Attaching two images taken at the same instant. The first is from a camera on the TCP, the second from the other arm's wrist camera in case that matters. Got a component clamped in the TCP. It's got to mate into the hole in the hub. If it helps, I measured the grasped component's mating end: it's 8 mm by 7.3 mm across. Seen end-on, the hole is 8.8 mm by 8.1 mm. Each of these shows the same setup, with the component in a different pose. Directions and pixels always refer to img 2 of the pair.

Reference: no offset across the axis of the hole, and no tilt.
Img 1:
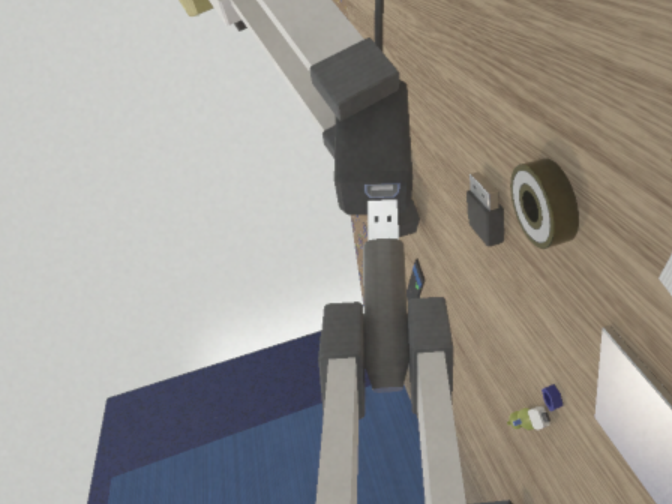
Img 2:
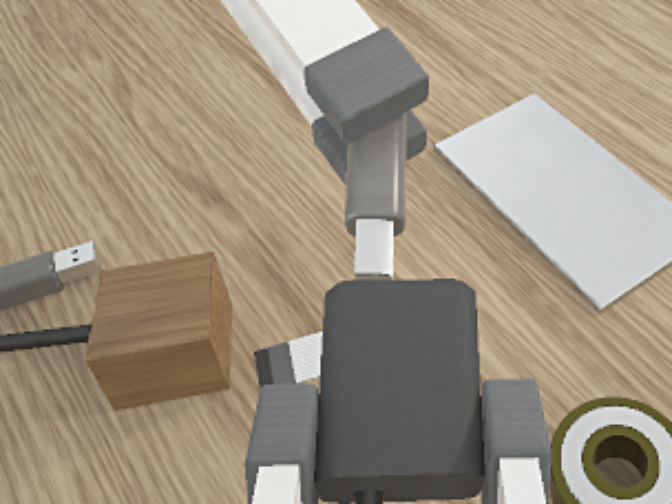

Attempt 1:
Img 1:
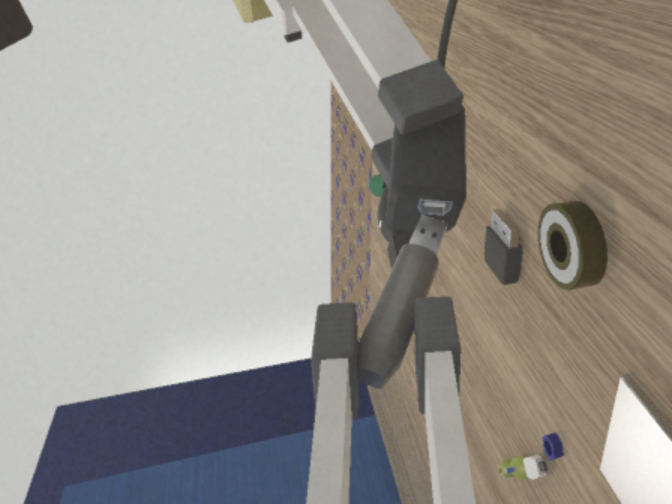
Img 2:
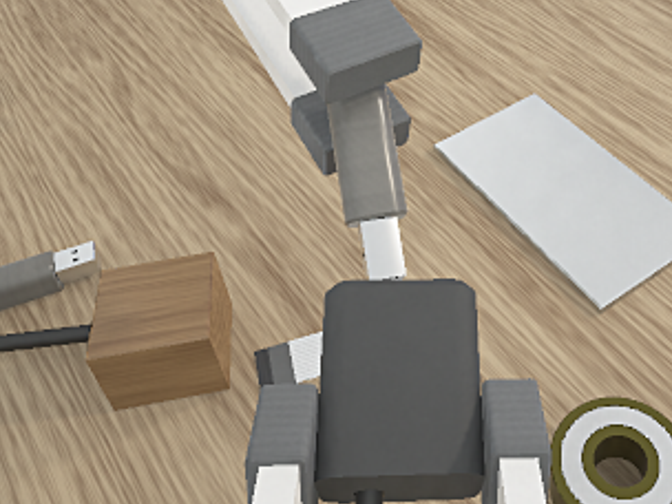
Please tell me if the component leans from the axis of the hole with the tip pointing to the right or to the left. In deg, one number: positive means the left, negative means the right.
-10

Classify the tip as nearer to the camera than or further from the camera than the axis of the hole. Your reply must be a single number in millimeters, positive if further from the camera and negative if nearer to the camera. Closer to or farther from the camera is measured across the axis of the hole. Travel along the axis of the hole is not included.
0

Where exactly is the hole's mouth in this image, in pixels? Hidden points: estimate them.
(373, 303)

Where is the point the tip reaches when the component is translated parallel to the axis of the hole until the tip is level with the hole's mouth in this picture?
(386, 304)

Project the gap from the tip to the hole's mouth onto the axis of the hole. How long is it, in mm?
5 mm

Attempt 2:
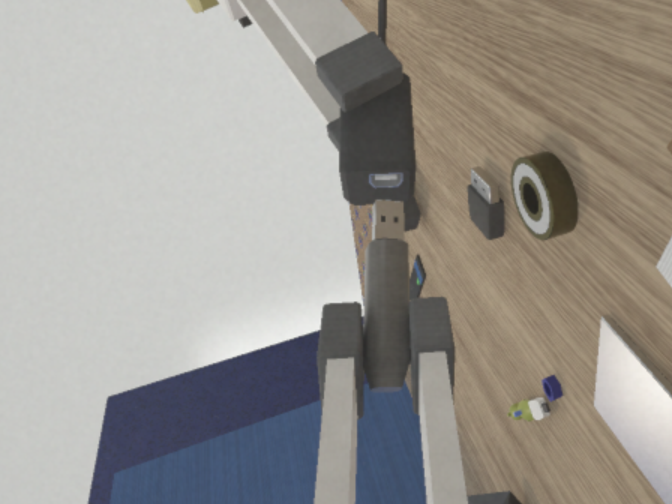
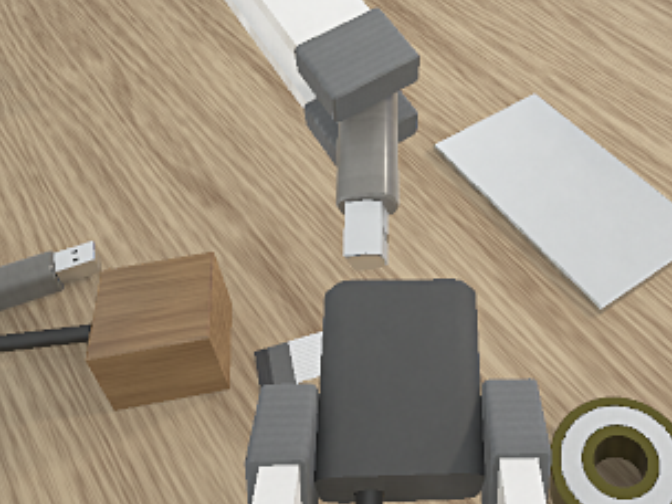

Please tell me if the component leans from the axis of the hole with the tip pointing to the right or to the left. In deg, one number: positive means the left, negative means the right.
-1

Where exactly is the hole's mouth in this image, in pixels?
(373, 303)

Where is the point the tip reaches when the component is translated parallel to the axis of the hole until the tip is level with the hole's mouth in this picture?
(365, 304)

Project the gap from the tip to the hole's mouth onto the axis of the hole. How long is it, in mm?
9 mm

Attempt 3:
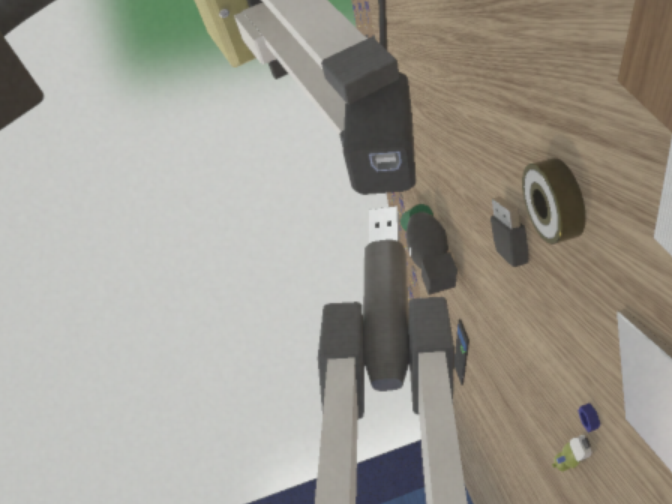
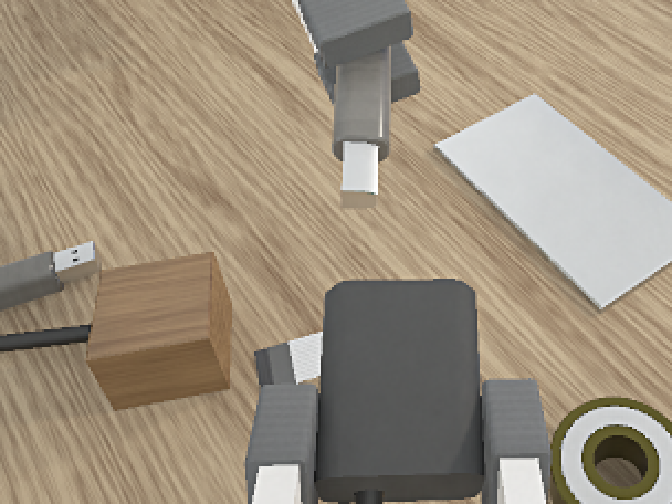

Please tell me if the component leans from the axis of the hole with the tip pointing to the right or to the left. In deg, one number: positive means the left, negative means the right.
0

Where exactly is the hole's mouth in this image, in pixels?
(373, 303)

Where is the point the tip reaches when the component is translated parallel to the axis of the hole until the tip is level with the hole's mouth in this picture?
(355, 304)

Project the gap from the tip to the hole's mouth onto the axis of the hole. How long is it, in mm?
22 mm

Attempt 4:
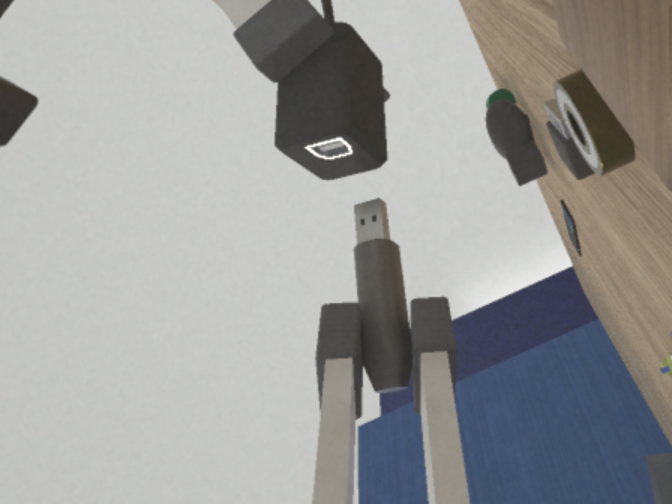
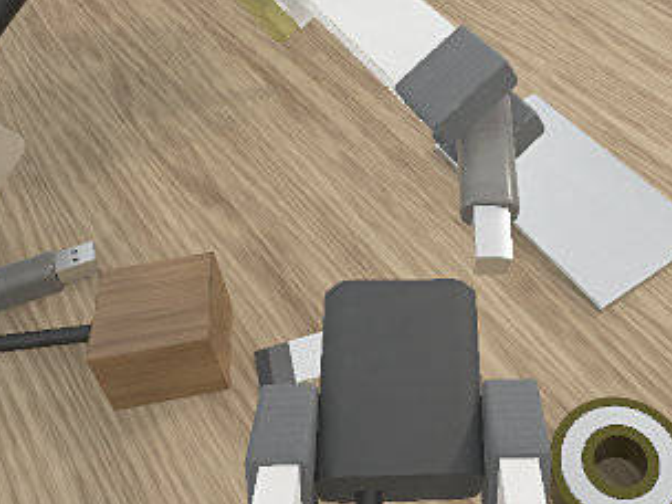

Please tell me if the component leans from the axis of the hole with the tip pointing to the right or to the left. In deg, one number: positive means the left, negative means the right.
0

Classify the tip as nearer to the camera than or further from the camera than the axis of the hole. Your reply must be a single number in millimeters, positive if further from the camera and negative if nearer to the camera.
1

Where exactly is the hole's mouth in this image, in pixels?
(373, 303)

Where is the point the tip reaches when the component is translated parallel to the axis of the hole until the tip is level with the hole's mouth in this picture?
(495, 301)

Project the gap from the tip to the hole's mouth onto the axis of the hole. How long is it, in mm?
7 mm

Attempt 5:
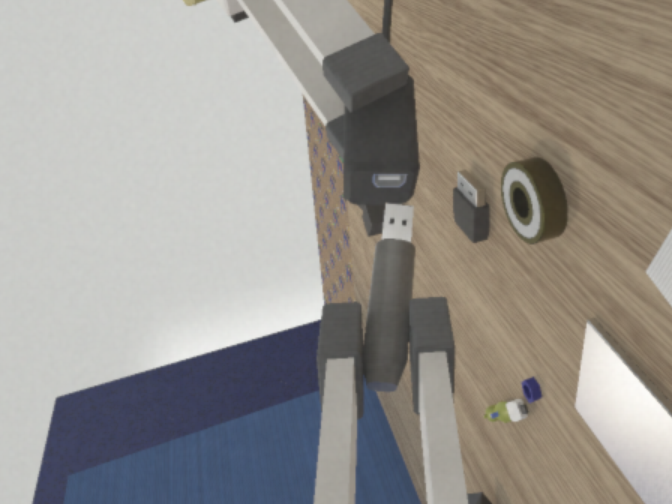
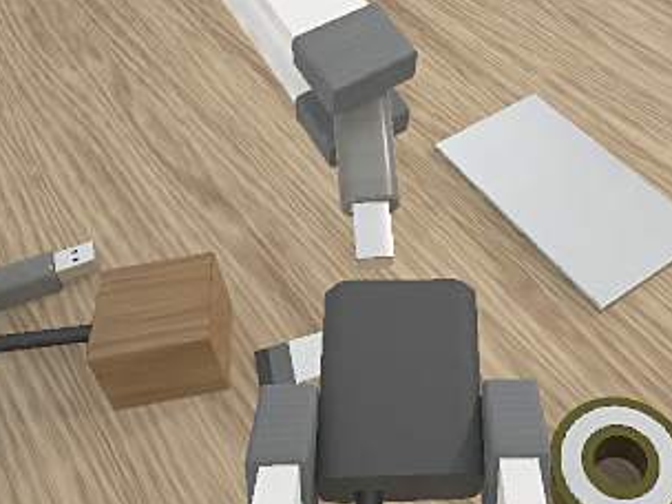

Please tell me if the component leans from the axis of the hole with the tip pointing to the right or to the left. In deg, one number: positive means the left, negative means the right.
-6

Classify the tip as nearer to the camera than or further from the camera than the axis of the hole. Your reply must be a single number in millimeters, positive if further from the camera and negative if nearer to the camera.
2

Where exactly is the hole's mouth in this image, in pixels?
(373, 303)

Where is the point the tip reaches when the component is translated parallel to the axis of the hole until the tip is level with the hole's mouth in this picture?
(375, 308)

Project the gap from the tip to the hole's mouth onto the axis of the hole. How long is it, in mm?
9 mm
